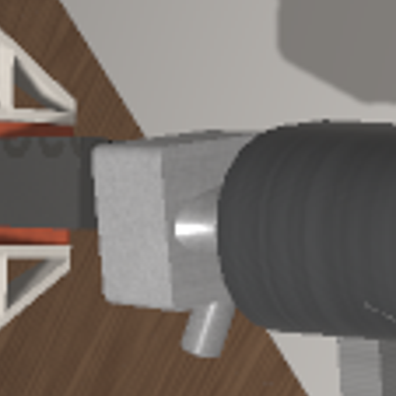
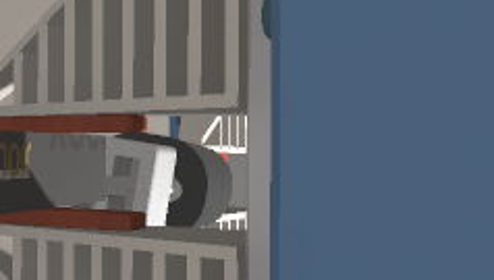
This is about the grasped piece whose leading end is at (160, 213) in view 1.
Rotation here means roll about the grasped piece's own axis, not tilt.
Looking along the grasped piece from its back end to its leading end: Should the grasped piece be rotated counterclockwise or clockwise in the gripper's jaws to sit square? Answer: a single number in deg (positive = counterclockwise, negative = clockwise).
-9.1

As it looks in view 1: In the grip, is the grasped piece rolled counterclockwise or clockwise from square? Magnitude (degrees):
9.1° counterclockwise

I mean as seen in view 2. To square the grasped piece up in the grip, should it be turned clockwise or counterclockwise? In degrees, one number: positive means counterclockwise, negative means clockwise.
9.1
